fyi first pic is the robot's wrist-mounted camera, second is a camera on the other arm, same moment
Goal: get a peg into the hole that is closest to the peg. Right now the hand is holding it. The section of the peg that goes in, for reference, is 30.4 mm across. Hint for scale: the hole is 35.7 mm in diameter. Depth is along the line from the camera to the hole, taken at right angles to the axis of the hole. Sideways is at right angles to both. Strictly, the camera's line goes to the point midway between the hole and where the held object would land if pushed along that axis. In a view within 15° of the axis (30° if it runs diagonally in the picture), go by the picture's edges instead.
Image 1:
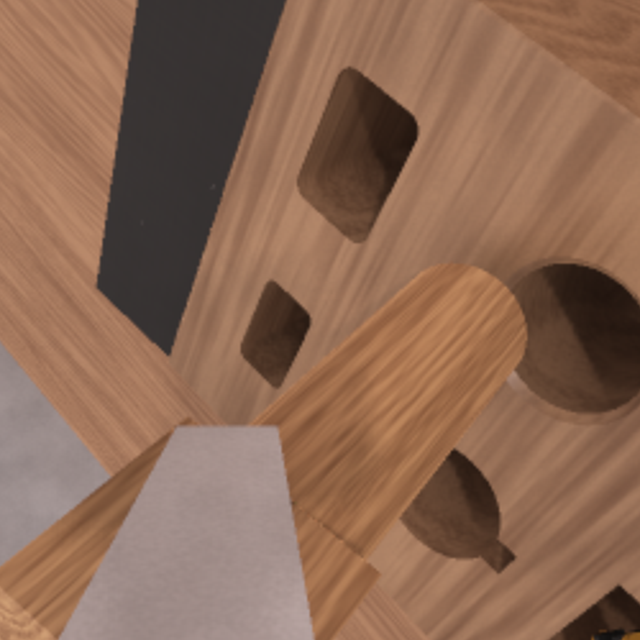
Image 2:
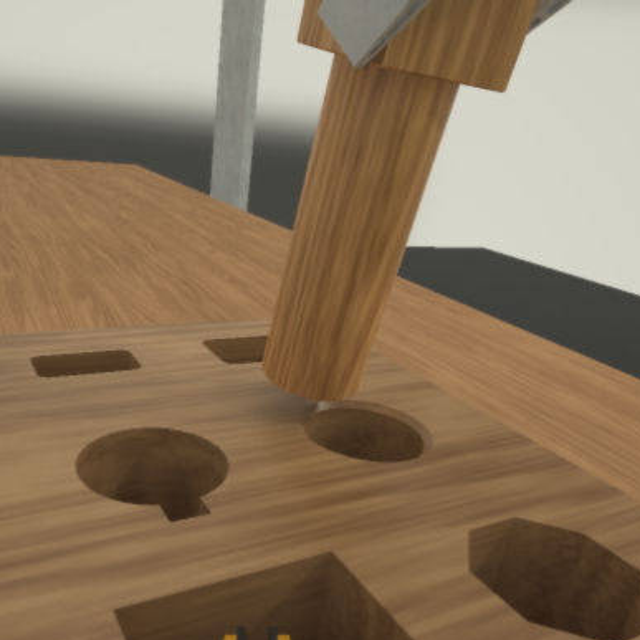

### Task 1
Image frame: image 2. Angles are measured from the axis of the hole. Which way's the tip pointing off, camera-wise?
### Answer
Away from the camera.
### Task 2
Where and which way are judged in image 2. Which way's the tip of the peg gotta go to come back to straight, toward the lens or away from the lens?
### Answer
Toward
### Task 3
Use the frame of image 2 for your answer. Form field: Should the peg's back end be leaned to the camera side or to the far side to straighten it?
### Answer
The back end should be leaned 6° to the far side.
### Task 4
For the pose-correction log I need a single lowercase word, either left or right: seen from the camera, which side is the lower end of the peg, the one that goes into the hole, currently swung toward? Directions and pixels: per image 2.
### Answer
left
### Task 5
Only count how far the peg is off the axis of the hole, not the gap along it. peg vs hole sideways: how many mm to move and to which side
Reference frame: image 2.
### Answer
18.6 mm, right
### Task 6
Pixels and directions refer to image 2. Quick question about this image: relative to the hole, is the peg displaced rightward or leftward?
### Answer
It's displaced leftward.
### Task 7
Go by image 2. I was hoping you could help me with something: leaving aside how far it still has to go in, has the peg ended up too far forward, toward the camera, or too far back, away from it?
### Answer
back
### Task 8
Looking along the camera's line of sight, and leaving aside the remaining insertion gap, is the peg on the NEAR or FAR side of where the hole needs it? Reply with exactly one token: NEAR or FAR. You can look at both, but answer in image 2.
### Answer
FAR
